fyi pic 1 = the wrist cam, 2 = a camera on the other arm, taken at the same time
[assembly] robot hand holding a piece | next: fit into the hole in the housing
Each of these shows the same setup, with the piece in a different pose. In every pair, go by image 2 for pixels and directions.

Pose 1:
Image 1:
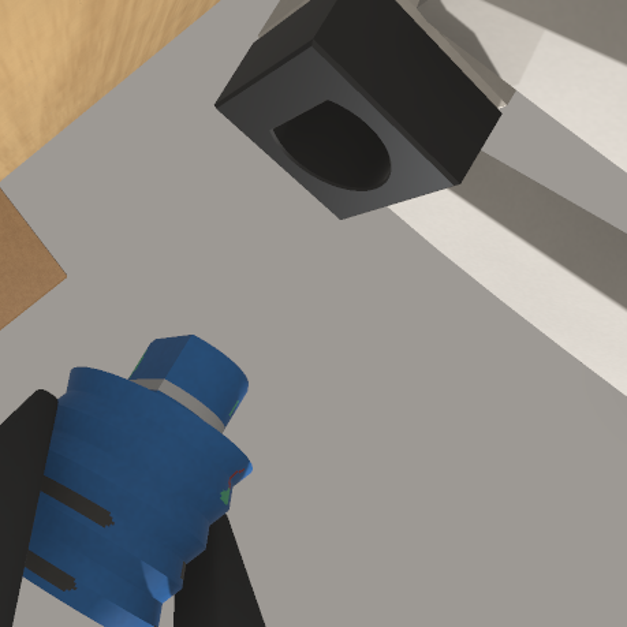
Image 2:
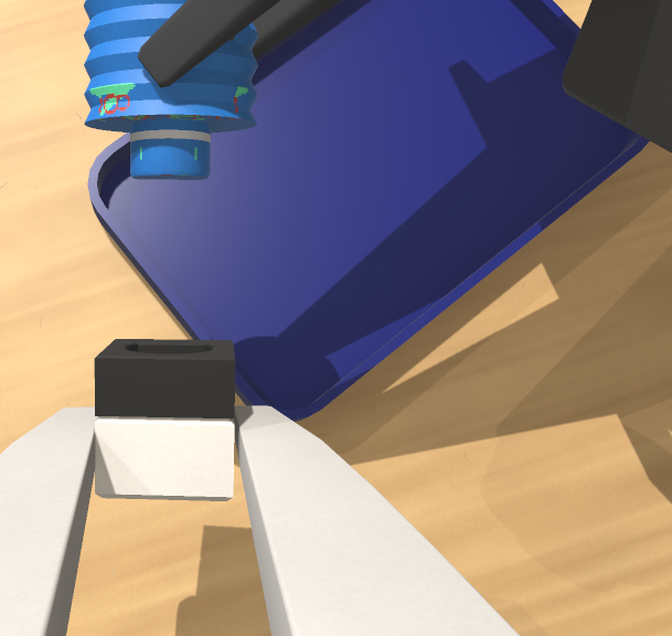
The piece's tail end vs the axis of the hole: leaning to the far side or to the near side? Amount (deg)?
0°

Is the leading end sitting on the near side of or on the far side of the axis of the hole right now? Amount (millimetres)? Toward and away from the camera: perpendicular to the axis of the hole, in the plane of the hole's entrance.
0.0 mm

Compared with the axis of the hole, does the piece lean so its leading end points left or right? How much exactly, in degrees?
0°

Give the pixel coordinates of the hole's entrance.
(169, 347)

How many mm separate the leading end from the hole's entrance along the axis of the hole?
29.3 mm

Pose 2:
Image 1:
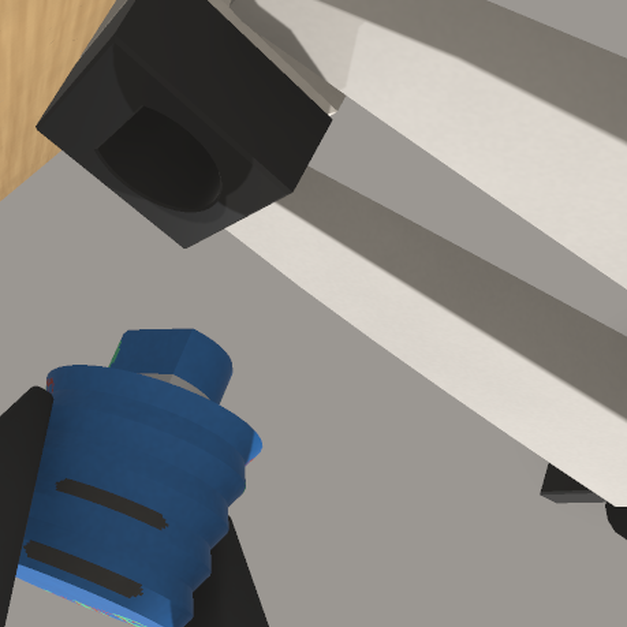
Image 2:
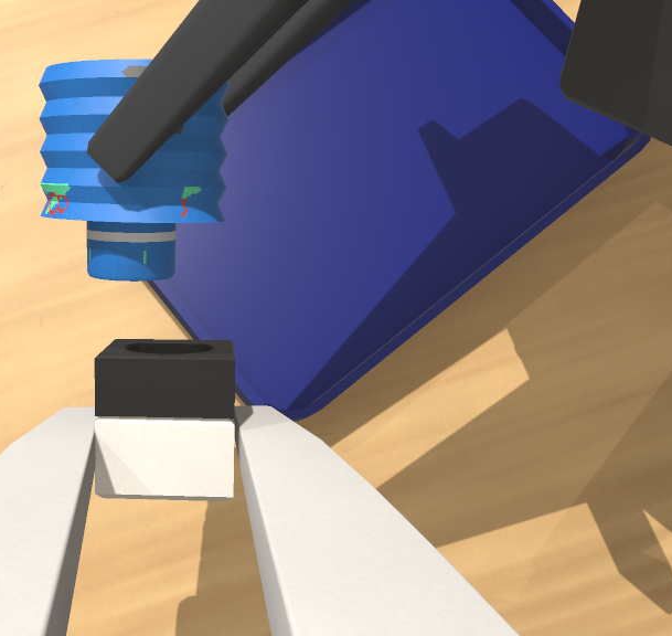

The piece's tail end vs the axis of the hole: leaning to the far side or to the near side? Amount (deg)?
near side, 5°

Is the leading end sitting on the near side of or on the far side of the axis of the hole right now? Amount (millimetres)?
near side, 14.0 mm

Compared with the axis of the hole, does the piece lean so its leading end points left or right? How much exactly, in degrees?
left, 1°

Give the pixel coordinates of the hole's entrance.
(169, 347)

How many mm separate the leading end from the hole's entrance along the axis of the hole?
13.1 mm

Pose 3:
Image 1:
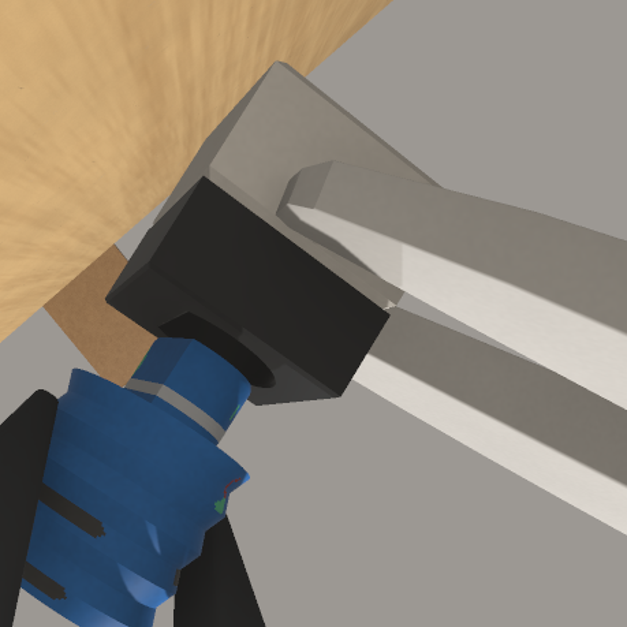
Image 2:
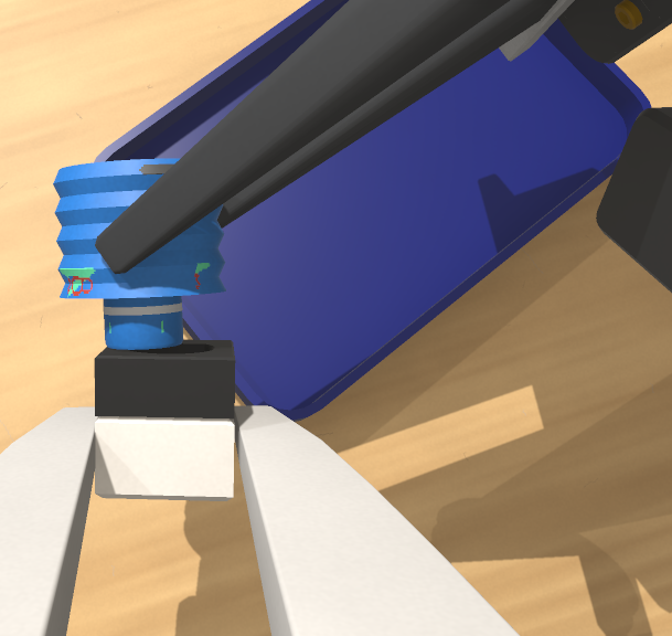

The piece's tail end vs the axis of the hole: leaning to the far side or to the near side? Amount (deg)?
far side, 1°

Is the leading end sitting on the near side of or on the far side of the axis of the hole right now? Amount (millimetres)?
near side, 0.3 mm

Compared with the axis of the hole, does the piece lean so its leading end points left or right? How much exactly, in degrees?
right, 3°

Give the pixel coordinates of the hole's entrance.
(169, 347)

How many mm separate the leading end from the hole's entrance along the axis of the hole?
0.5 mm

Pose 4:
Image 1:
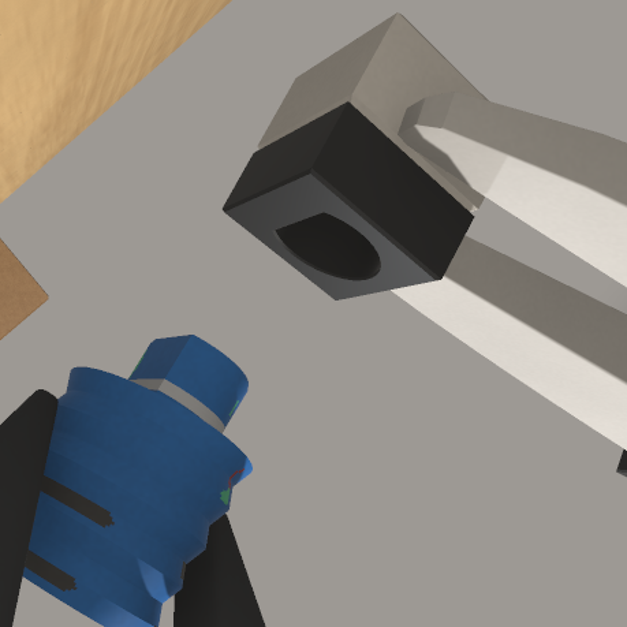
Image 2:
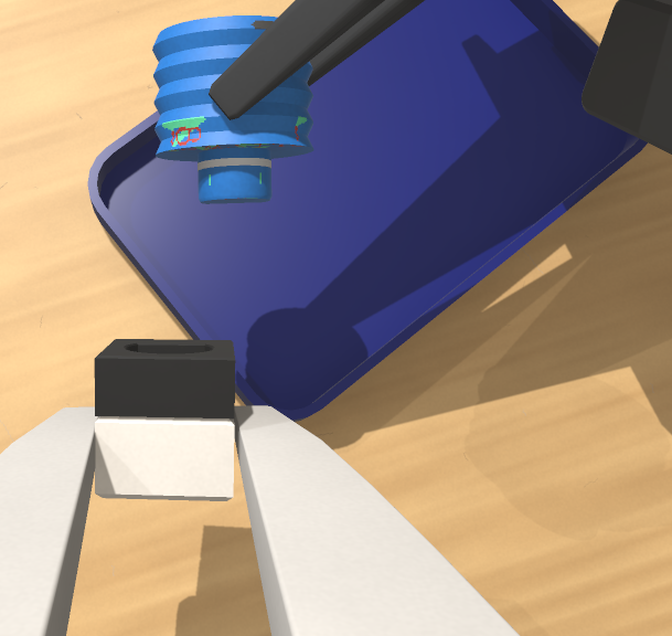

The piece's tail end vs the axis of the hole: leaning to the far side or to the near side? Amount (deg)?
far side, 2°

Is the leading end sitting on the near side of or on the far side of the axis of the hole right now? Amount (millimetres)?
far side, 12.0 mm

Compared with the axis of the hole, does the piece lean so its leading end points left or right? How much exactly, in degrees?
right, 2°

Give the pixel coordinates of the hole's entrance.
(169, 347)

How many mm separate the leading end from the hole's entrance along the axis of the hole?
25.9 mm

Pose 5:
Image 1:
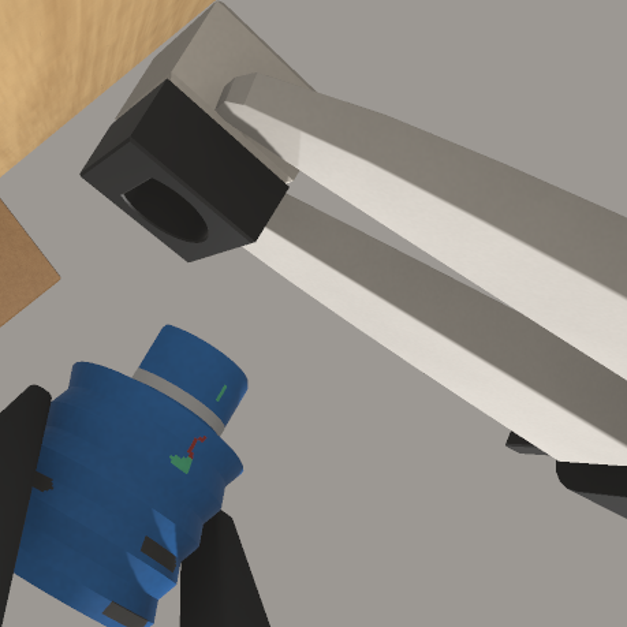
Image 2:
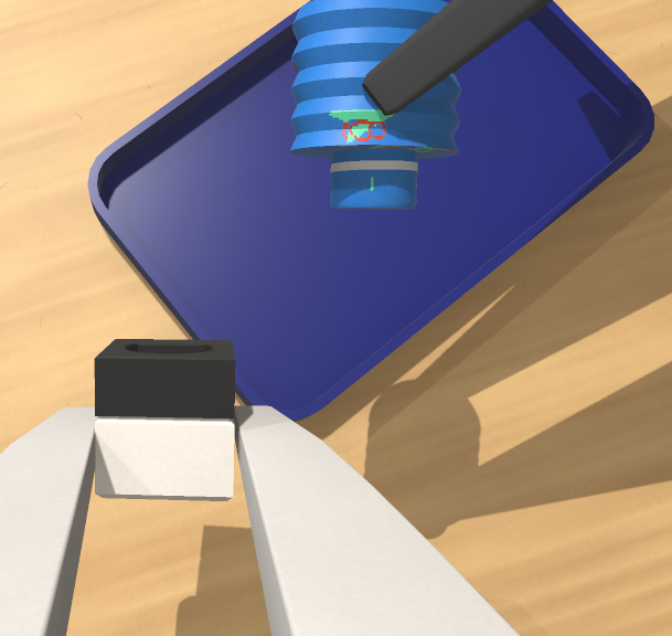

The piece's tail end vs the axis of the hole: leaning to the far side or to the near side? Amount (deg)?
near side, 1°

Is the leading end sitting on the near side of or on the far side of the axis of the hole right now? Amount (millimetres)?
near side, 2.8 mm

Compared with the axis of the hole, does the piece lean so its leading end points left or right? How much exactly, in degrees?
0°

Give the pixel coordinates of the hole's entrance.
(169, 347)

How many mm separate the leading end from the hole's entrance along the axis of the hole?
24.0 mm

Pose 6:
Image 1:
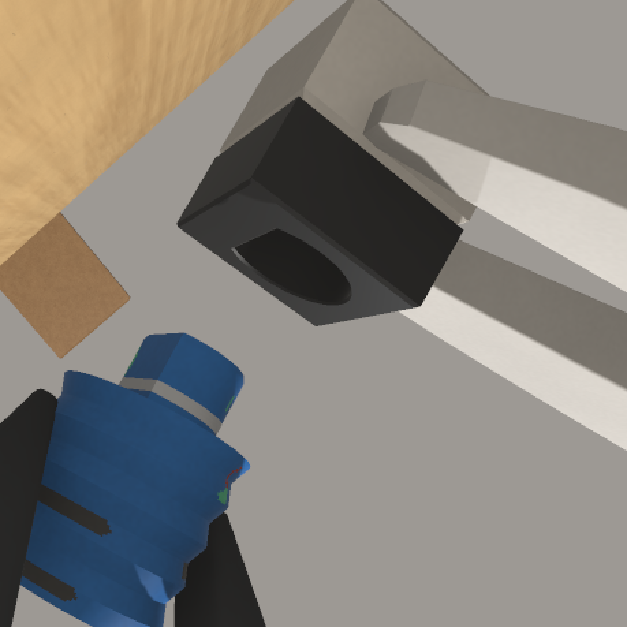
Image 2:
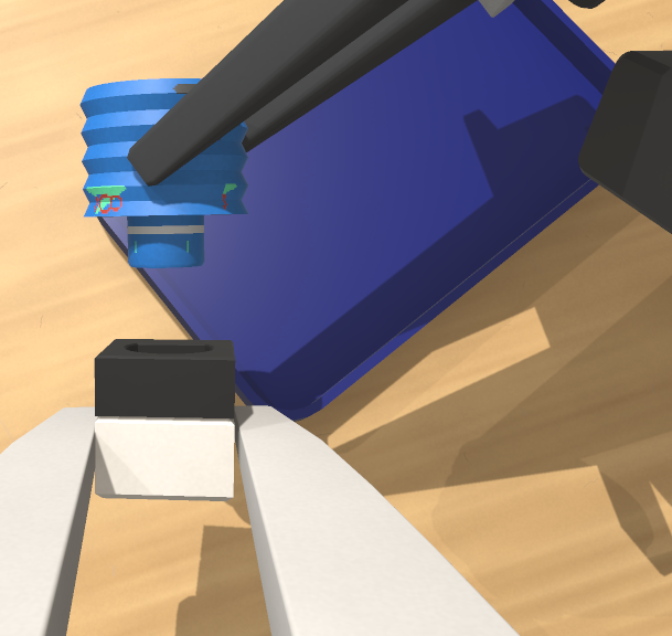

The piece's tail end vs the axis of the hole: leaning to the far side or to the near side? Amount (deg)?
near side, 2°

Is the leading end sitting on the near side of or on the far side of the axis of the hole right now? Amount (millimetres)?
far side, 4.4 mm

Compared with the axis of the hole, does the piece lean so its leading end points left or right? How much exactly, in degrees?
right, 1°

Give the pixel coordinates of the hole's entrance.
(169, 347)

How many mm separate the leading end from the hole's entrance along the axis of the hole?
14.1 mm
